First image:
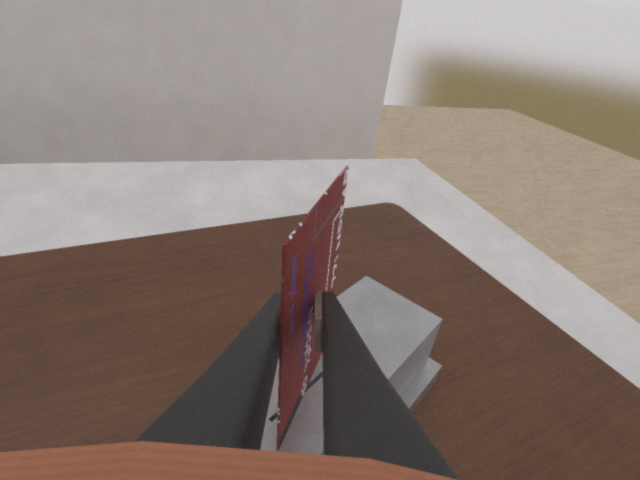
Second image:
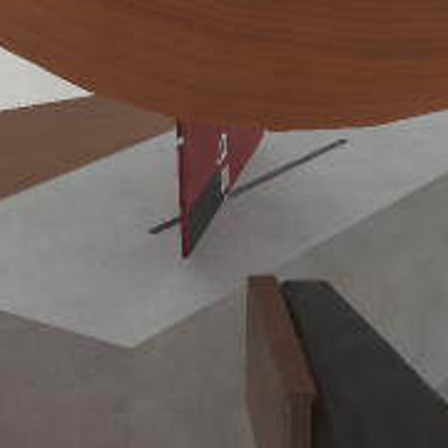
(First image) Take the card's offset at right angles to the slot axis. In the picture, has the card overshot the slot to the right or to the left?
It has overshot to the left.
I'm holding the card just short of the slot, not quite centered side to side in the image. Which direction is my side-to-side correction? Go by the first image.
Rightward.
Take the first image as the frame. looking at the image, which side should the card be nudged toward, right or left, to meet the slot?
right
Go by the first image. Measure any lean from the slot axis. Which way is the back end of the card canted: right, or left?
It's canted left.
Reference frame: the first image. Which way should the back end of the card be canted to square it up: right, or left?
It should be canted right.
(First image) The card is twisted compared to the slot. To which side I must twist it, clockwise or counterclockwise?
Clockwise
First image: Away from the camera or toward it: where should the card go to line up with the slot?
Away from it
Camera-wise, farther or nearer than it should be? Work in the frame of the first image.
Nearer
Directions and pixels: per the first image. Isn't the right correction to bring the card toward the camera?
No
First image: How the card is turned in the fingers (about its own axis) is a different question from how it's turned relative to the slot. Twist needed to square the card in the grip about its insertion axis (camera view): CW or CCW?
CCW
